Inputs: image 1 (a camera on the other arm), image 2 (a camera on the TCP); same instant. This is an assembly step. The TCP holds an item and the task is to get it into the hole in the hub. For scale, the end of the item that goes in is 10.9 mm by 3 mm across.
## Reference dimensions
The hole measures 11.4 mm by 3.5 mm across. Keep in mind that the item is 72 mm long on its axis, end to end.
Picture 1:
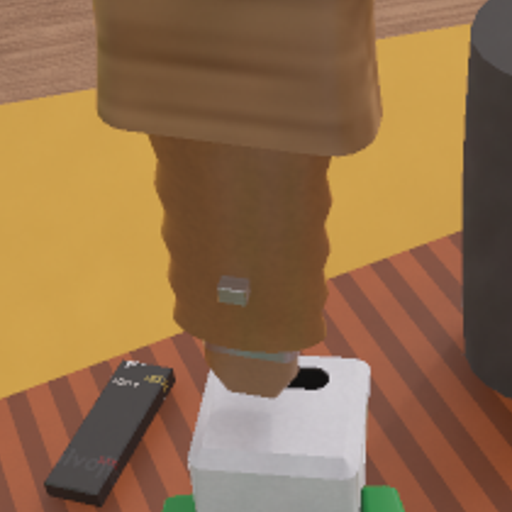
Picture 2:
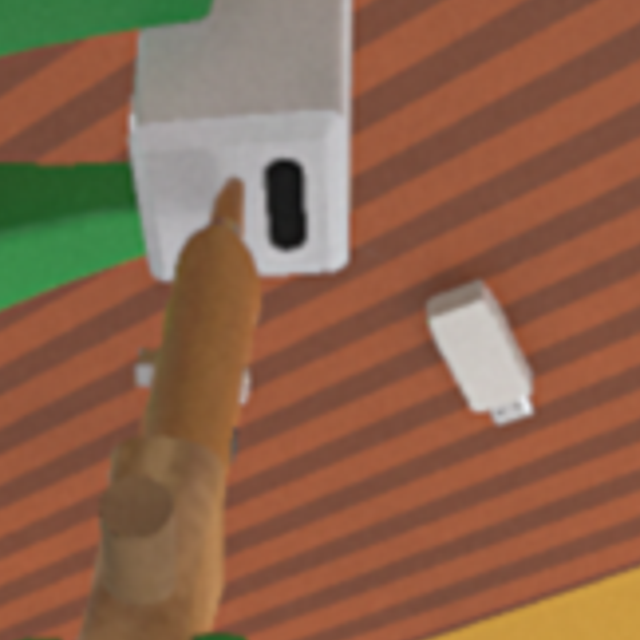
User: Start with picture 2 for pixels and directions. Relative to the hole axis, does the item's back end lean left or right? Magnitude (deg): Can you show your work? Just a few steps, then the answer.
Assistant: Tip at (234, 202)
30 mm back along its center line: (183, 458)
If it were straight, that would be at (220, 451)
The difference has a component of 36.9 px left
At about 11.46 px/mm, that's 36.9 / 11.46 = 3.2 mm
Its back end leans asin(3.2 / 30) = 6° that way, so its tip points right
Answer: left, 6°

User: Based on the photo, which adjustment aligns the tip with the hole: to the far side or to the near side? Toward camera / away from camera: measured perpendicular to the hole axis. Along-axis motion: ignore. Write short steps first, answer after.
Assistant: Picture 2: tip at (234, 202), hole at (285, 206)
Picture 1: tip at (252, 389), hole at (281, 376)
Let g be the gap along the axis, d the offset away from picture 2's camera, and s the offset to the right in picture 2
s ≈ -4.9 mm
In picture 2 it looks -0.3 mm out along the axis: 0.68 g + 0.73 d + 0.02 s = -0.3
In picture 1 it looks -3.4 mm across the axis (right is positive): 0.97 d + 0.26 s = -3.4
Solving: g = 2.1 mm, d = -2.2 mm
Answer: far side

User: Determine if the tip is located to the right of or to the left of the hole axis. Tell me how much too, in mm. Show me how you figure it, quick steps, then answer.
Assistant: Tip at (234, 202), hole at (285, 206)
Gap along the axis ≈ 2.0 mm
Pushed straight in, it lands at (235, 187)
Its miss has a component of 51.1 px left
Scale that way ≈ 10.46 px/mm
Offset = 51.1 / 10.46 = 4.9 mm
Answer: left, 4.9 mm

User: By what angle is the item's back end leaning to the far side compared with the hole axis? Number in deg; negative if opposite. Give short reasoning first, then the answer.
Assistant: If it were straight, the item would be seen about 43° from end-on
It's seen about 46° from end-on
Its back end leans 46 - 43 = 3° to the far side, so its tip points to the near side
Answer: 3

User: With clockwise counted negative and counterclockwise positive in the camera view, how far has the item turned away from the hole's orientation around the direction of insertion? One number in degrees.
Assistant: -6°

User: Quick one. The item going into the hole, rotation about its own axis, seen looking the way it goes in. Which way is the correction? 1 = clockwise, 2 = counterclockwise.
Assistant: 2

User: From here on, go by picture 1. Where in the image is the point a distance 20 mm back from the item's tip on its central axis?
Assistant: (245, 260)

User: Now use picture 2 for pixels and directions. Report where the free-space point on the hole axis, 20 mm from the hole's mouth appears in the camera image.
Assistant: (279, 364)

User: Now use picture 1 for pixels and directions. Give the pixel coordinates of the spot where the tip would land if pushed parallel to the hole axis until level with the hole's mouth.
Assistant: (253, 401)

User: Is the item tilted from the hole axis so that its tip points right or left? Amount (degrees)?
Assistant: left, 1°

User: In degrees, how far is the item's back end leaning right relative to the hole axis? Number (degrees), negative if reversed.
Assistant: 1
